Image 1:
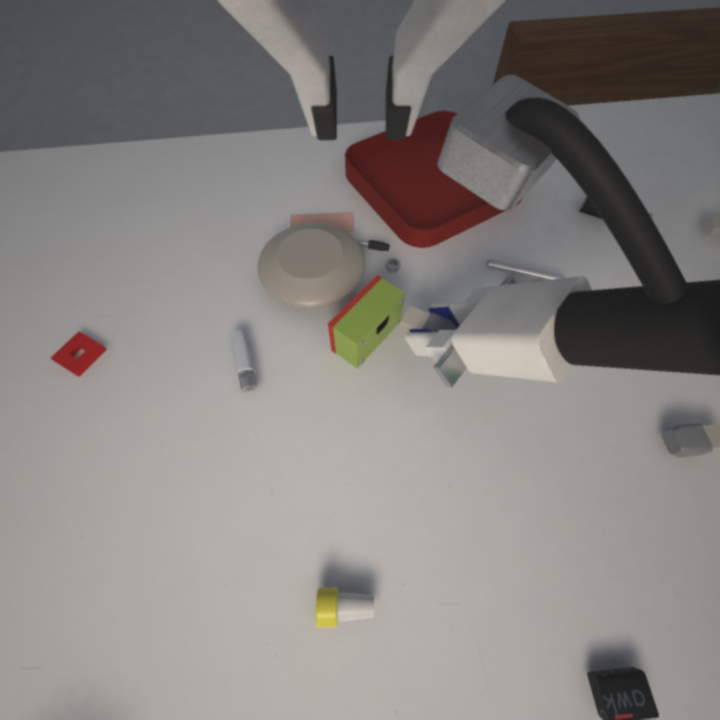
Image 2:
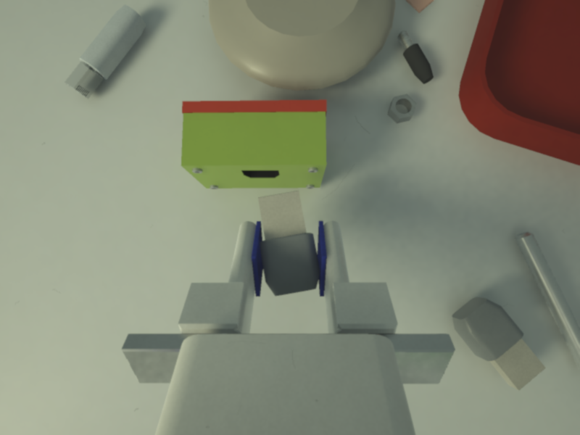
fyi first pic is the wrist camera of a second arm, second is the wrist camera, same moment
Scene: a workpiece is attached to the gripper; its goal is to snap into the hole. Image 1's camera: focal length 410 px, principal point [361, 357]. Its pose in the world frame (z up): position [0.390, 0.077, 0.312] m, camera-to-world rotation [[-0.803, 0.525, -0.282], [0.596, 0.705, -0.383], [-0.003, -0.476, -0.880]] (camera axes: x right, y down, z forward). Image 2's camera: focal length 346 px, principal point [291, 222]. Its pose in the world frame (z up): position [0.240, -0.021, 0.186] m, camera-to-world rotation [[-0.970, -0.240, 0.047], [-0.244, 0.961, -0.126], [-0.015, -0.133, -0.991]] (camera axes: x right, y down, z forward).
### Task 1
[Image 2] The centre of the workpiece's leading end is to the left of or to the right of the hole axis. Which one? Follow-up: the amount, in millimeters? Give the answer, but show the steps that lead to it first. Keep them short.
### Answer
Leading end at [279, 197], hole at [261, 174]
Gap along the axis ≈ 14.0 mm
Pushed straight in, it lands at [279, 164]
Its miss has a component of 17.7 px to the right
Scale that way ≈ 2.24 px/mm
Offset = 17.7 / 2.24 = 7.9 mm
Final answer: 7.9 mm right
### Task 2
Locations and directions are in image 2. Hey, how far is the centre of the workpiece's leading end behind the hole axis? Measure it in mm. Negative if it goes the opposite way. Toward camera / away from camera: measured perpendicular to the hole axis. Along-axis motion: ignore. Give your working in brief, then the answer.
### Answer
Image 2: leading end at [279, 197], hole at [261, 174]
Image 1: leading end at [404, 317], hole at [382, 325]
Let g be the gap along the axis, d the offset away from image 2's camera, and s the offset to the right in image 2
s ≈ 7.9 mm
In image 2 it looks 9.4 mm out along the axis: 0.96 g + 0.27 d - 0.01 s = 9.4
In image 1 it looks -14.8 mm across the axis (down is positive): 0.54 d - 0.84 s = -14.8
Solving: g = 14.1 mm, d = -15.1 mm
Final answer: -15.1
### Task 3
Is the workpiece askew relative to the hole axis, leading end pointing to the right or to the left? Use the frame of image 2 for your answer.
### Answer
Left
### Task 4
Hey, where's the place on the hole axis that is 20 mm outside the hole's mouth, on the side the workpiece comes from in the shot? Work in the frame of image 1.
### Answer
[402, 338]
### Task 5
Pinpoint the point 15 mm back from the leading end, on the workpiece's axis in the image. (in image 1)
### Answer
[421, 325]
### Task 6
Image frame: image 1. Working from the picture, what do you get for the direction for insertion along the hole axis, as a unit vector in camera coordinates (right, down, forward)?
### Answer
[-0.78, -0.55, 0.30]
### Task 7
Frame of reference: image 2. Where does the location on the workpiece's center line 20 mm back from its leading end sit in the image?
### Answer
[287, 243]
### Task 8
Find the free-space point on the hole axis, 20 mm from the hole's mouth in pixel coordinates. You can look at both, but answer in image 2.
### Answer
[260, 216]
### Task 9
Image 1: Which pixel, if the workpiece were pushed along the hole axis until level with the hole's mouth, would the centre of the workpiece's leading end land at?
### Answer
[390, 308]
